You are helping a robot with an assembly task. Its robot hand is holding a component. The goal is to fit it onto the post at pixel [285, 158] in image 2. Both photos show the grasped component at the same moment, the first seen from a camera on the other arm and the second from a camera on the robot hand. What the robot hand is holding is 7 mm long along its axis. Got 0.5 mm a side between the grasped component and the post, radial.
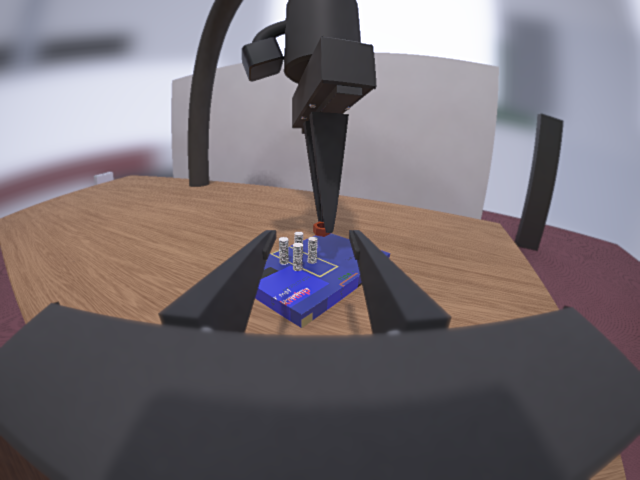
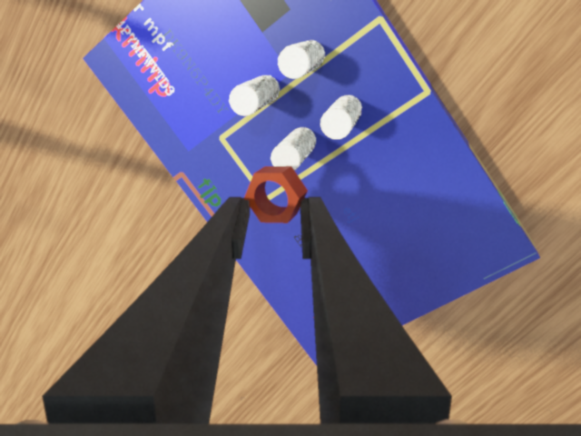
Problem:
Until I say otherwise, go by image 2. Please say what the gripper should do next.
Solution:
Tilt the component's rear end 8° right, pivoting on its leading end. Shift the component 7.0 mm toward the top of the picture. Then push it straight on.
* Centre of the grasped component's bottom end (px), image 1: (321, 232)
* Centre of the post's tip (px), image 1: (313, 238)
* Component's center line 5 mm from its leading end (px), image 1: (322, 227)
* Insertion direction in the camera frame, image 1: [-0.05, 0.92, 0.39]
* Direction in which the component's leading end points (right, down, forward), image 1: [-0.09, 0.86, 0.50]
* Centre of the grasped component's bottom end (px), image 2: (281, 190)
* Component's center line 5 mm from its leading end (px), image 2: (273, 196)
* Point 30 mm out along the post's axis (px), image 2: (251, 194)
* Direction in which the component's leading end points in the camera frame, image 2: [0.36, -0.34, 0.87]
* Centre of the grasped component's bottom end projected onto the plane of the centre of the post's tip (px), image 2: (285, 184)
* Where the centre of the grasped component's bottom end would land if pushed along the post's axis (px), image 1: (321, 238)
